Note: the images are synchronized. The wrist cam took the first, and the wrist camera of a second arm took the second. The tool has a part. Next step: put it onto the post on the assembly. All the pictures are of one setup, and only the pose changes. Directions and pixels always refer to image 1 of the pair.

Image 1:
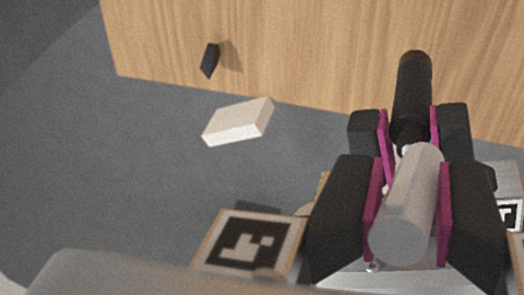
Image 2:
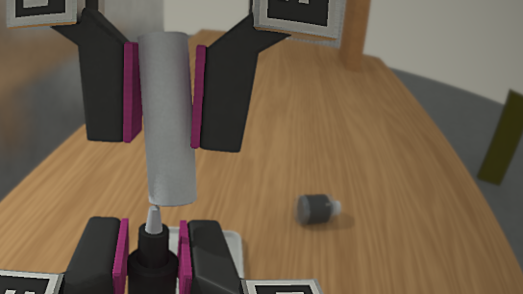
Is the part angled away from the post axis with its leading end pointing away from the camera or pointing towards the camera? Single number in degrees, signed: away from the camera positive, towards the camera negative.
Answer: 12
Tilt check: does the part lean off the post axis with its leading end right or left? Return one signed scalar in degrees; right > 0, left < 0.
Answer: 7
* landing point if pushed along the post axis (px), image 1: (423,158)
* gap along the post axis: 1.5 mm

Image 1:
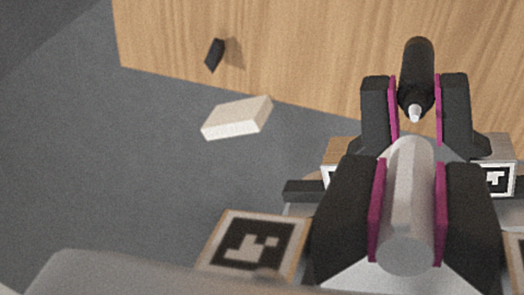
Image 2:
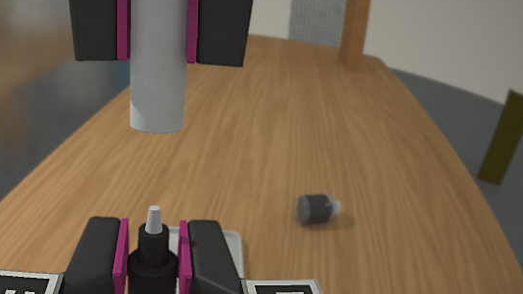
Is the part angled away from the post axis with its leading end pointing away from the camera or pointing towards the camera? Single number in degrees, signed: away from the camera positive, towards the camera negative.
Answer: 0
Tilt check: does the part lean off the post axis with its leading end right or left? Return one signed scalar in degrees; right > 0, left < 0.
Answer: 0
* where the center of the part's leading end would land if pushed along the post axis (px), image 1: (414,118)
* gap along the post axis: 20.1 mm

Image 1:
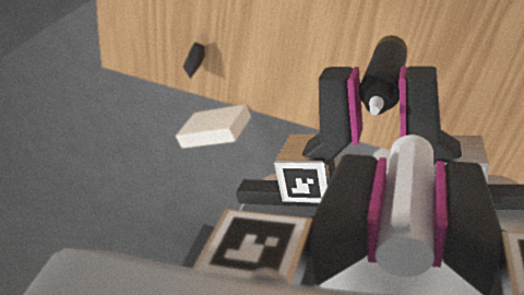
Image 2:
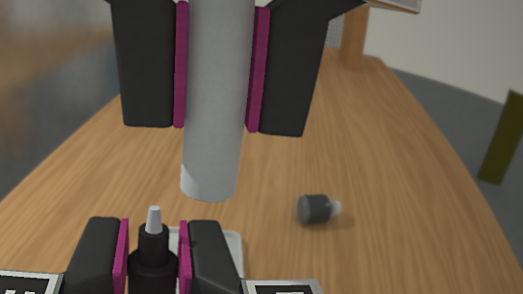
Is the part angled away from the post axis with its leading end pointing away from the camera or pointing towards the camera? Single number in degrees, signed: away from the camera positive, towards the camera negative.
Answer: -4
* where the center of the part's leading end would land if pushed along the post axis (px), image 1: (413,137)
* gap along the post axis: 9.5 mm
